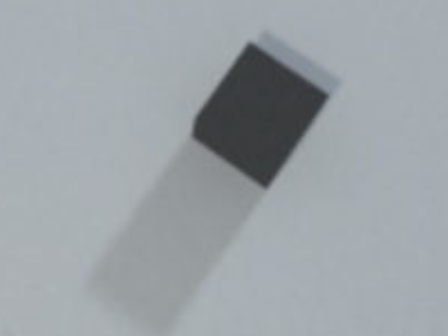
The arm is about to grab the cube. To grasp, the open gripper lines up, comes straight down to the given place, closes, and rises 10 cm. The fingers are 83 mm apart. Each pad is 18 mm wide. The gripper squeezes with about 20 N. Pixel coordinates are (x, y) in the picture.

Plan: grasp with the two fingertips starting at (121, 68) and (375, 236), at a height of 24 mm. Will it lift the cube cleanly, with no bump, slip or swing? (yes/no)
yes
